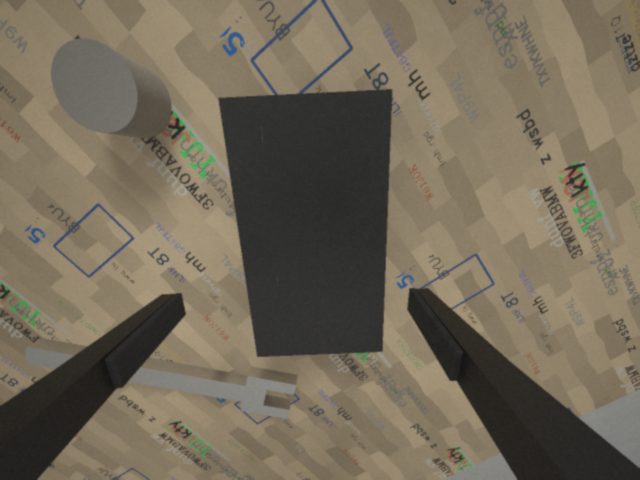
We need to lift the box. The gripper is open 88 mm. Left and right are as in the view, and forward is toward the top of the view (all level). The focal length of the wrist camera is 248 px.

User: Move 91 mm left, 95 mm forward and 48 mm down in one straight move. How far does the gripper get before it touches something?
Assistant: About 69 mm

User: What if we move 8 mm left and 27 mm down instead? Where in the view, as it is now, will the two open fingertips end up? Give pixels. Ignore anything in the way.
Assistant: [196, 273] and [373, 270]

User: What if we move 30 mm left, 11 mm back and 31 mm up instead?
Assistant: [30, 394] and [335, 387]

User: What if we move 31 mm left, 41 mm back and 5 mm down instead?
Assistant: [136, 377] and [326, 373]

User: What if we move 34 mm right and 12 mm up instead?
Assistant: [265, 321] and [517, 316]
